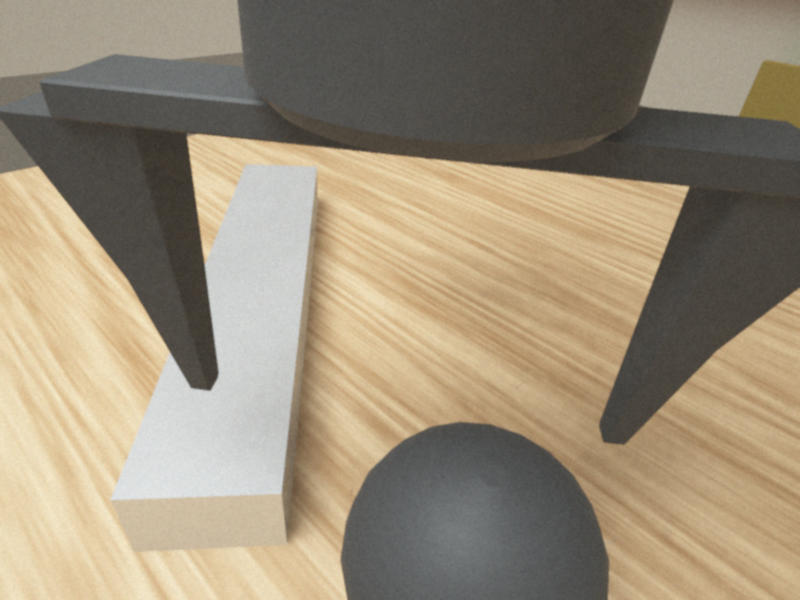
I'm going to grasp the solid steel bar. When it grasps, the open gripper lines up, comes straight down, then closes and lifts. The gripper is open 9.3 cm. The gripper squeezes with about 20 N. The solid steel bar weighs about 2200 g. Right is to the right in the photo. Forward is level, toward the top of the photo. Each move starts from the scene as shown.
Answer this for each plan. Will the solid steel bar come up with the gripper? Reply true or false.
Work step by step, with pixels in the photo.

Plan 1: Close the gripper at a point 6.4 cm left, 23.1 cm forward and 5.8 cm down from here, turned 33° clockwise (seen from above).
Open fingertips: (254, 177) and (349, 223)
Their height above the table: 0.5 cm
Way in: clear.
The fingers overlap it by 2.1 cm from their tips.
They meet a corner or a slope.
That's too steep for friction to hold.
Answer: false

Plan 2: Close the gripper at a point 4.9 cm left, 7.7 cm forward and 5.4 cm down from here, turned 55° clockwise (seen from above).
Open fingertips: (245, 292) and (317, 431)
Their height above the table: 0.9 cm
Way in: a finger hits the solid steel bar at (246, 260).
Answer: false
